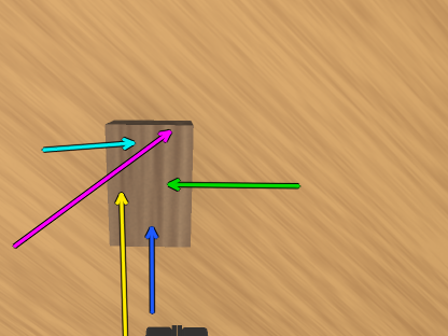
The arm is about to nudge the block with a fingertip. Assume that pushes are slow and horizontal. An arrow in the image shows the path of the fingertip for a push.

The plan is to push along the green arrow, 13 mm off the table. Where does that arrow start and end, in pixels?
From (298, 186) to (169, 184)

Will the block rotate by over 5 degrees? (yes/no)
no
